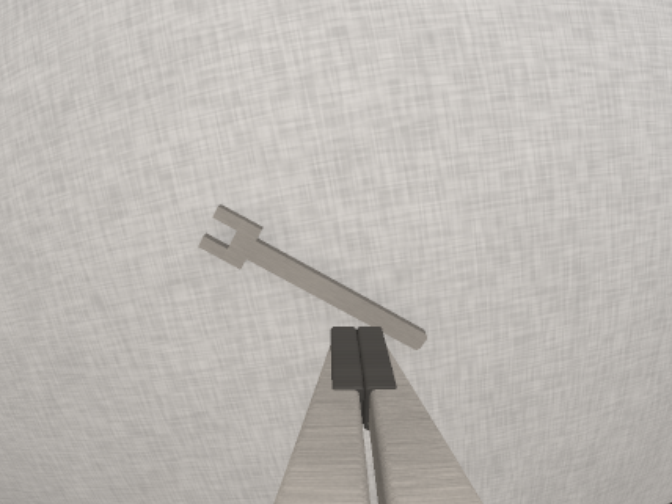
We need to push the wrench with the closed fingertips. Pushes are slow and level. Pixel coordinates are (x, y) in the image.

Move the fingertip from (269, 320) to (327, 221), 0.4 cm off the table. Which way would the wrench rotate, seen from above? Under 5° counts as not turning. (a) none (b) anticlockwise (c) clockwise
c
